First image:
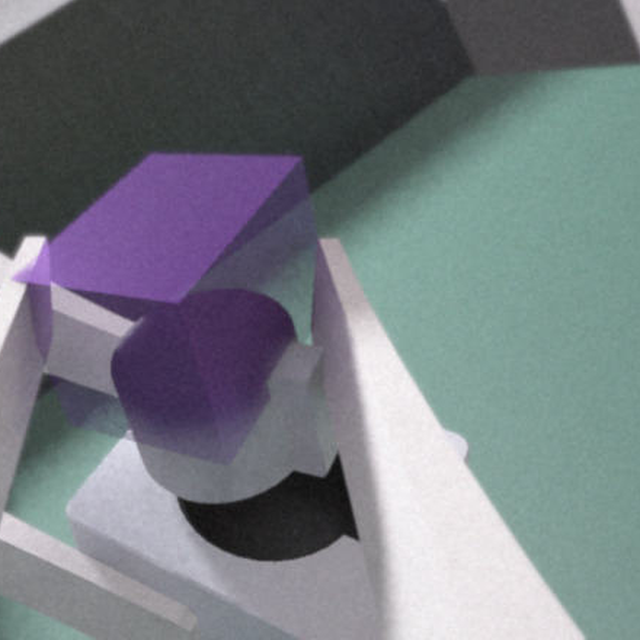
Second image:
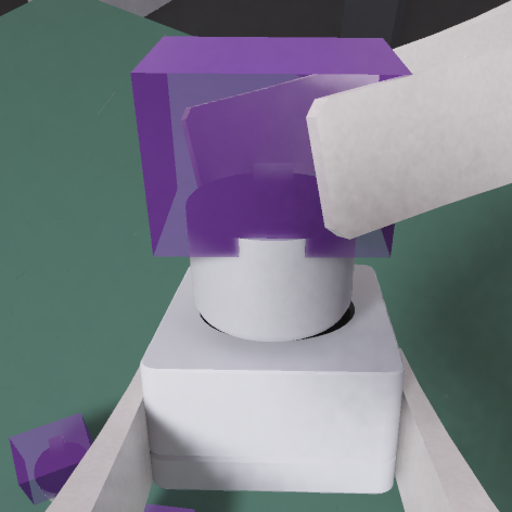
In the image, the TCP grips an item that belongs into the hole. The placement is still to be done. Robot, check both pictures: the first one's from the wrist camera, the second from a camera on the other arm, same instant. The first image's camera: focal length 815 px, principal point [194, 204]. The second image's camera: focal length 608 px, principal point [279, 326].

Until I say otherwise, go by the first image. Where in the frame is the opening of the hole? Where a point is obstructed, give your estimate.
[270, 475]

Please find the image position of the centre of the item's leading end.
[228, 435]

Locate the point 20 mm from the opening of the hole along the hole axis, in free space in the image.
[263, 379]

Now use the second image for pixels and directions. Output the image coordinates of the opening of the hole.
[277, 306]

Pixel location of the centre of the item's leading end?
[272, 298]

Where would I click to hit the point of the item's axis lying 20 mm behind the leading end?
[272, 190]

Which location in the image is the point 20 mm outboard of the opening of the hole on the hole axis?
[276, 201]

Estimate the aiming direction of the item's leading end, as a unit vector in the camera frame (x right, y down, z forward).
[-0.01, 0.83, 0.56]

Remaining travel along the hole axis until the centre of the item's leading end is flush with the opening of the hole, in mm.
4.7 mm

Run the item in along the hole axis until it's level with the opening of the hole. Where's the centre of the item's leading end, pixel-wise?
[272, 322]

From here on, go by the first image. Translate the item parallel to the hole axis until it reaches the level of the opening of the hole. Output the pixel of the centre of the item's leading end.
[230, 455]

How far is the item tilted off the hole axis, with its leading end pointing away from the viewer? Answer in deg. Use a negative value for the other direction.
-4

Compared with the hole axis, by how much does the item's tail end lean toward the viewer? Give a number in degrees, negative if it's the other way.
-4

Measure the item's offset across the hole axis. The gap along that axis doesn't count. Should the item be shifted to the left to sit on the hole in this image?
No

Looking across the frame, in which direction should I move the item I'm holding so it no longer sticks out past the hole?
To the right.

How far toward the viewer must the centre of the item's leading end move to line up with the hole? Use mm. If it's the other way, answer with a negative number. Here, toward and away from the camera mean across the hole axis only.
4.3

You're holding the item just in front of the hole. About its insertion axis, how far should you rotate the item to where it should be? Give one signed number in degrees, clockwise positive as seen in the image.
+2°

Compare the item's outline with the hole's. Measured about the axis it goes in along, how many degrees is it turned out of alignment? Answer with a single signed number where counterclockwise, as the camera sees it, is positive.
+2 degrees

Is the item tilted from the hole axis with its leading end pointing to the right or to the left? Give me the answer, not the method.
right

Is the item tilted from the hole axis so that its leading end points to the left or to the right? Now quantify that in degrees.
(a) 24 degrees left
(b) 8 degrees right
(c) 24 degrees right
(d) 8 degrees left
b

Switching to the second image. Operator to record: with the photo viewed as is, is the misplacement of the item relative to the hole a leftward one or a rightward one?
Leftward

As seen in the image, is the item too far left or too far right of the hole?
Too far left

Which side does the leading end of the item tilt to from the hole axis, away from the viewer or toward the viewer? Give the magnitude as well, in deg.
9 degrees away

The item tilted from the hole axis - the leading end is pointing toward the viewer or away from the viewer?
away
